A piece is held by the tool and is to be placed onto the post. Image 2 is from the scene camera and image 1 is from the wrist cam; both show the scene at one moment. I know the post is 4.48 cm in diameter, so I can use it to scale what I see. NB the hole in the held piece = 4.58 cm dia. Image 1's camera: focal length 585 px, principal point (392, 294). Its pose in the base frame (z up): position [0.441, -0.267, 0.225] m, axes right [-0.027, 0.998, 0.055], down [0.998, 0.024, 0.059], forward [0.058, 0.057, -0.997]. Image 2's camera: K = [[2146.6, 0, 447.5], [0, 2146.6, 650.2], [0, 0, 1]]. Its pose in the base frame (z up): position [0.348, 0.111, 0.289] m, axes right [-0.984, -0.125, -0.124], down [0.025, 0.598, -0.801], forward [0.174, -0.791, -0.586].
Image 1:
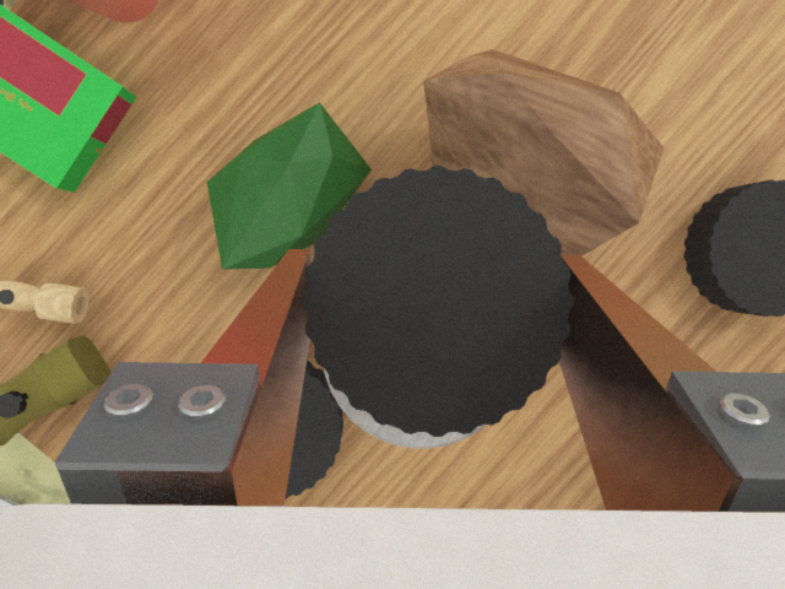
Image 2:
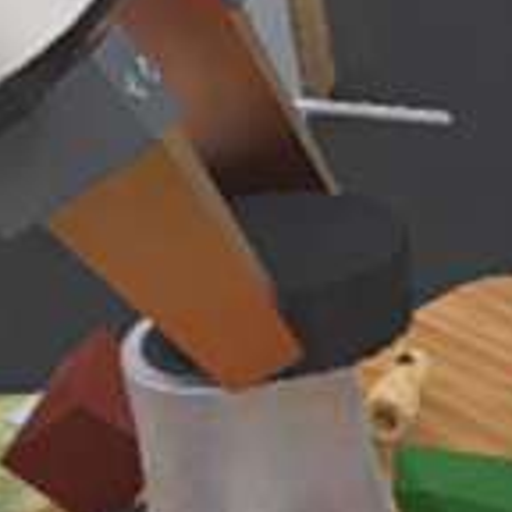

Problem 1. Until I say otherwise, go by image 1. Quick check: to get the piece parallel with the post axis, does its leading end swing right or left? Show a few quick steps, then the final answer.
Leading end at (431, 299)
10 mm back along its center line: (435, 300)
If it were straight, that would be at (437, 303)
The difference has a component of 2.9 px left
At about 5.01 px/mm, that's 2.9 / 5.01 = 0.6 mm
Its tail end leans asin(0.6 / 10) = 3° that way, so its leading end points right
Answer: Left
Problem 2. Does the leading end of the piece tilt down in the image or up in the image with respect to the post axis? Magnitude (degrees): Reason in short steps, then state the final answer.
Leading end at (431, 299)
10 mm back along its center line: (435, 300)
If it were straight, that would be at (437, 303)
The difference has a component of 2.5 px up in the image
At about 5.03 px/mm, that's 2.5 / 5.03 = 0.5 mm
Its tail end leans asin(0.5 / 10) = 3° that way, so its leading end points down in the image
Answer: Down, 3°
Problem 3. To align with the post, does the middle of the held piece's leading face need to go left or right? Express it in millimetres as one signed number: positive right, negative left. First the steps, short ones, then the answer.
Leading end at (431, 299), post at (423, 350)
Gap along the axis ≈ 2.0 mm
Pushed straight on, it lands at (430, 299)
Its miss has a component of 6.7 px right
Scale that way ≈ 4.53 px/mm
Offset = 6.7 / 4.53 = 1.5 mm
Answer: -1.5
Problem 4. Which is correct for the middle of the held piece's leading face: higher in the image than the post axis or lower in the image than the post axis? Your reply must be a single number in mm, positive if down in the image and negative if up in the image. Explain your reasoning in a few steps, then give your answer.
Leading end at (431, 299), post at (423, 350)
Gap along the axis ≈ 2.0 mm
Pushed straight on, it lands at (430, 299)
Its miss has a component of 50.9 px up in the image
Scale that way ≈ 4.54 px/mm
Offset = 50.9 / 4.54 = 11.2 mm
Answer: -11.2
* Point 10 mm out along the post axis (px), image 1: (429, 357)
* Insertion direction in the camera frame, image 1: [-0.06, -0.06, 1.00]
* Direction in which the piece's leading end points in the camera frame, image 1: [0.00, -0.01, 1.00]
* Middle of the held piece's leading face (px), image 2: (285, 323)
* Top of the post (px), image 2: (232, 332)
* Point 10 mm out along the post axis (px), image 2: (222, 286)
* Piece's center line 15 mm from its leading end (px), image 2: (276, 250)
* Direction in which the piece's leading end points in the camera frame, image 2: [0.07, 0.84, 0.55]
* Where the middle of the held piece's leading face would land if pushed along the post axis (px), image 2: (287, 332)
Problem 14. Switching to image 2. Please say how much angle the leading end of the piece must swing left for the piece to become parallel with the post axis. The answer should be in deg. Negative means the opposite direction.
-4
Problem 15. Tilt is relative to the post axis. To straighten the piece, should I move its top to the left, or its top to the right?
Top to the left
